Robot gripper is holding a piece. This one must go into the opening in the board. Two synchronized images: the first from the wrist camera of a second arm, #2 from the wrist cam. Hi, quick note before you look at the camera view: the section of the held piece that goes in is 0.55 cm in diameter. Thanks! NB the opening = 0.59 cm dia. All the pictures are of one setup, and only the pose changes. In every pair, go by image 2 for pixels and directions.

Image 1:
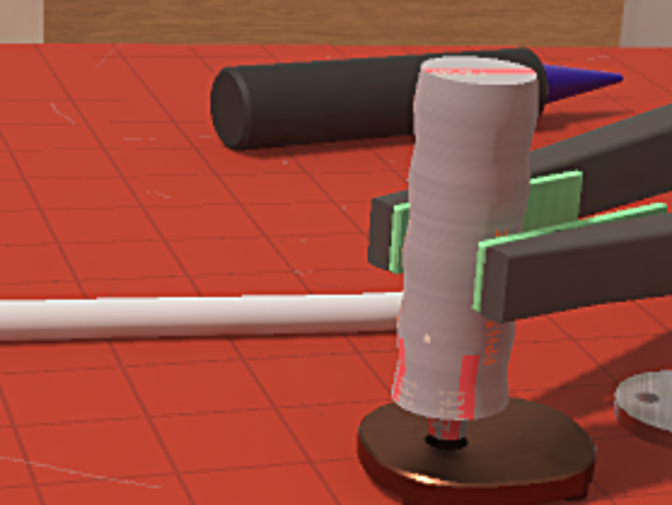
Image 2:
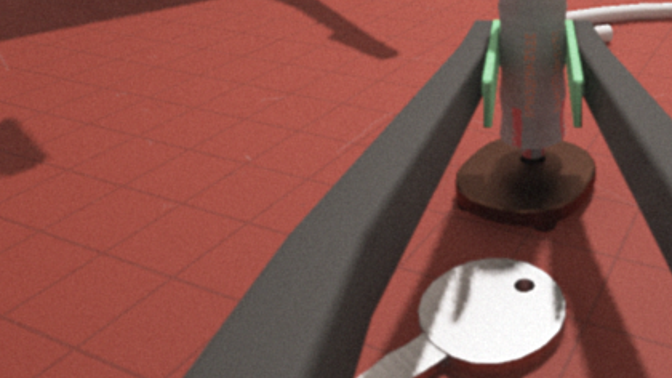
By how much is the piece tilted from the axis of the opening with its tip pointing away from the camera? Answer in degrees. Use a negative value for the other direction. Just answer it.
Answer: 0
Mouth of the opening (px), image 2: (532, 158)
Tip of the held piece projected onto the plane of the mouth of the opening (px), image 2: (532, 158)

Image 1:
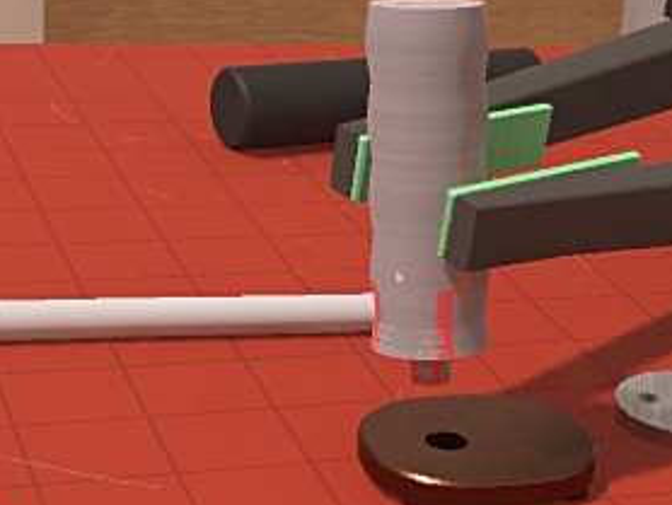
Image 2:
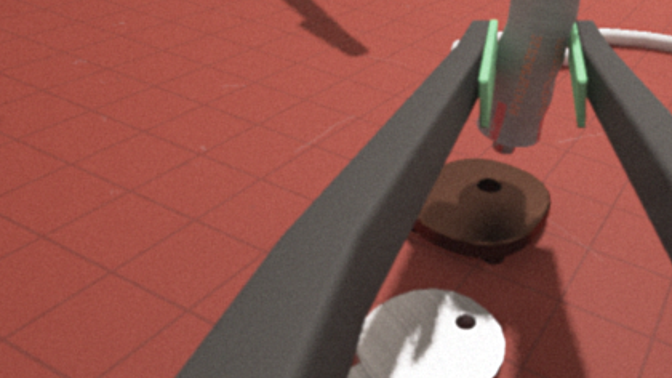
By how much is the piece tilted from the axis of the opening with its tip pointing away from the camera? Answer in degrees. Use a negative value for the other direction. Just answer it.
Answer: 0
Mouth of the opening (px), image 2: (489, 185)
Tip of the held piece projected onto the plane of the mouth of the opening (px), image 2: (498, 181)

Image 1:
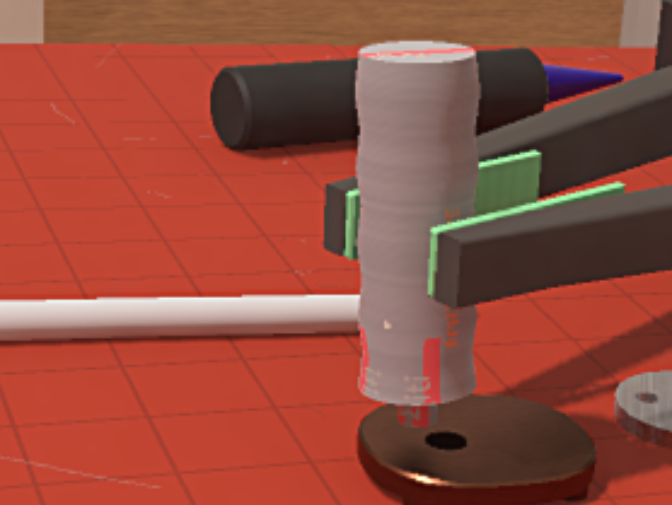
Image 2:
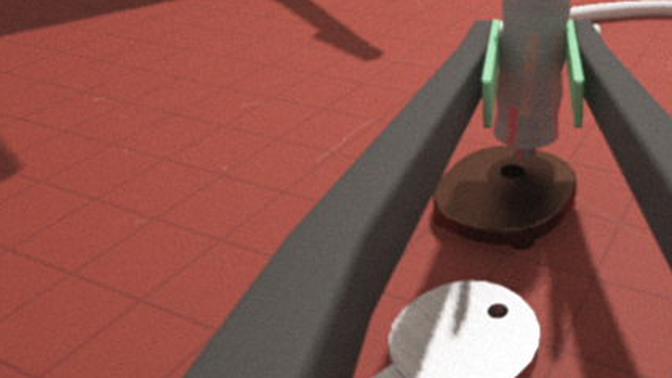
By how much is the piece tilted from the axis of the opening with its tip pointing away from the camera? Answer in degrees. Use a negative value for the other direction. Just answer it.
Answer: -2
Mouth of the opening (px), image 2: (512, 171)
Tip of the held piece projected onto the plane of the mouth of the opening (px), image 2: (524, 163)

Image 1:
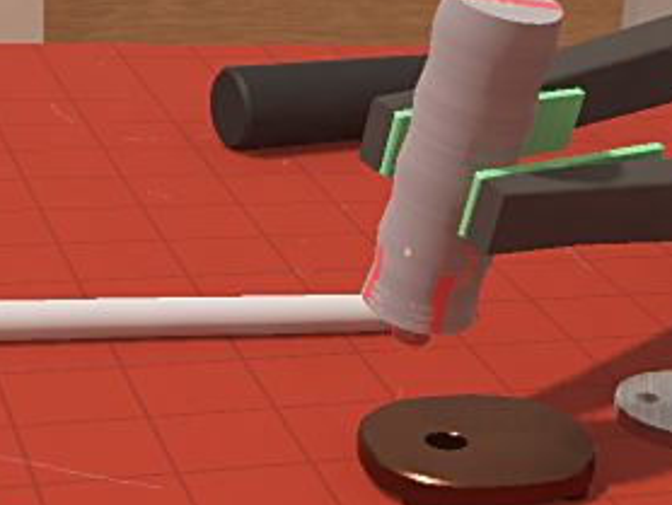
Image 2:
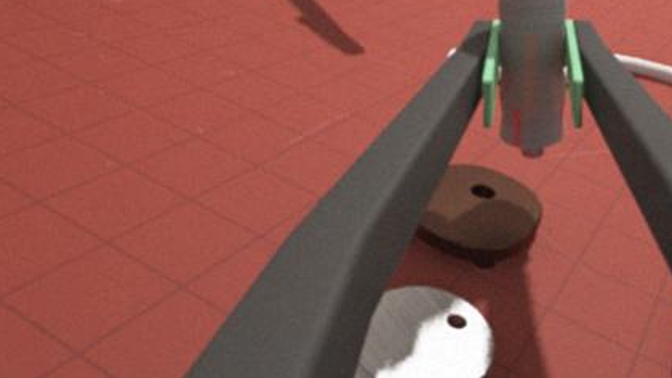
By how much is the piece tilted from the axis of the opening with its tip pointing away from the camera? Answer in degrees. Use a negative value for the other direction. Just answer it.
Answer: 2
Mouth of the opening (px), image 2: (483, 191)
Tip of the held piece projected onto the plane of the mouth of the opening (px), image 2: (520, 199)
